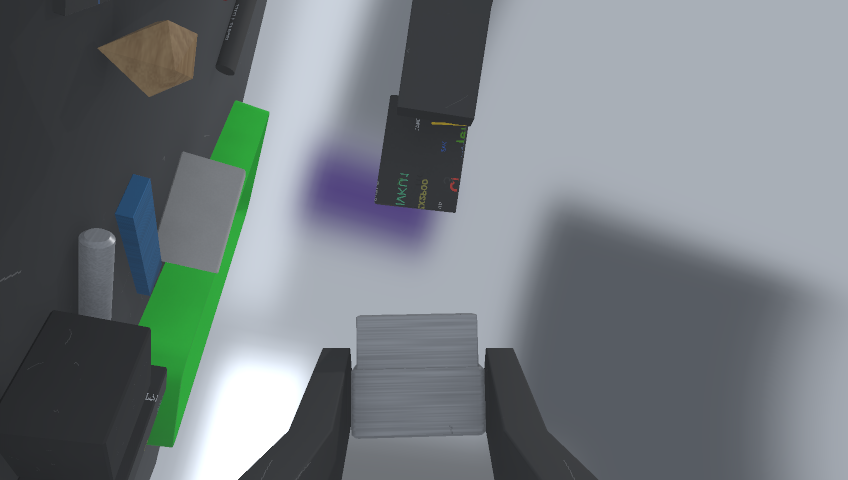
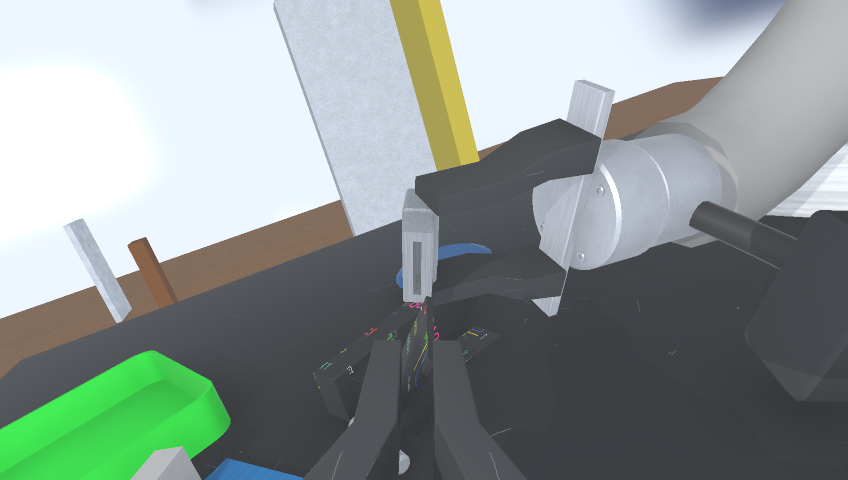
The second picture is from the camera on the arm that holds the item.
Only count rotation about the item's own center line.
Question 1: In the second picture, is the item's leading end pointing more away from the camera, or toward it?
away
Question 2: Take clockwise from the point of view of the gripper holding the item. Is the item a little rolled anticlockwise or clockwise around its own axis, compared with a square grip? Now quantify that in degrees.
20° clockwise
